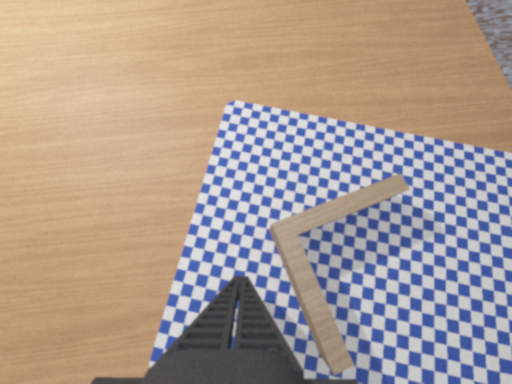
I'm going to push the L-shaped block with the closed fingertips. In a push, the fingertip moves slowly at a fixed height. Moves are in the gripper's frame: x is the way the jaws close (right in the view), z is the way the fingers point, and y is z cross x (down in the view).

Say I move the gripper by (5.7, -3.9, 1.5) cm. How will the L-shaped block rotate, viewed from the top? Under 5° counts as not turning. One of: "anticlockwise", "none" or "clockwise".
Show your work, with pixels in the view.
The push goes from (241, 280) to (311, 227).
In the view, it goes mostly right.
The center of mass is at (323, 245).
The push's line passes above the center of mass.
Pushing right, above the center of mass, turns it clockwise.
Answer: clockwise

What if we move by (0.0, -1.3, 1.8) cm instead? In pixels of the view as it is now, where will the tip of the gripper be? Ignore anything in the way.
(242, 255)

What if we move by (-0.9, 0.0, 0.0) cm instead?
(229, 280)

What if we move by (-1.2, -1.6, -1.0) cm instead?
(223, 265)

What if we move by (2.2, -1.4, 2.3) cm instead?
(267, 252)
